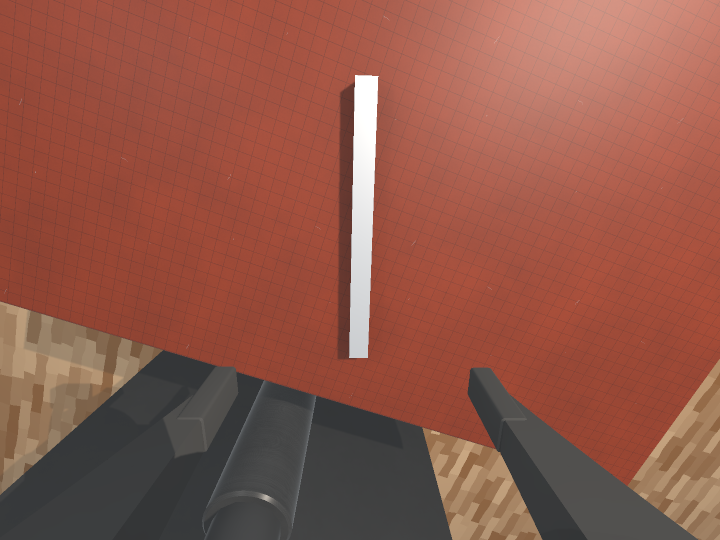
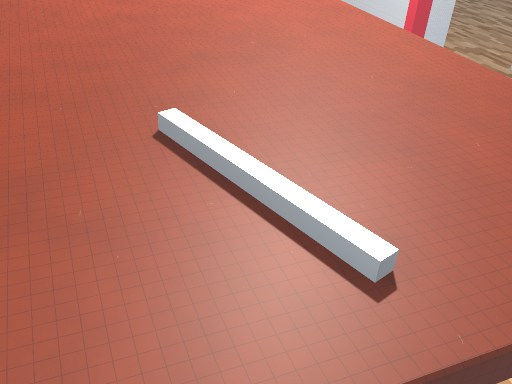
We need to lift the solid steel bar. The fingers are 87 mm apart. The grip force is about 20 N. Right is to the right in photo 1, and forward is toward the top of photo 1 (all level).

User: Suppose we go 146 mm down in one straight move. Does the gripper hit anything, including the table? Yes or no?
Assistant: No
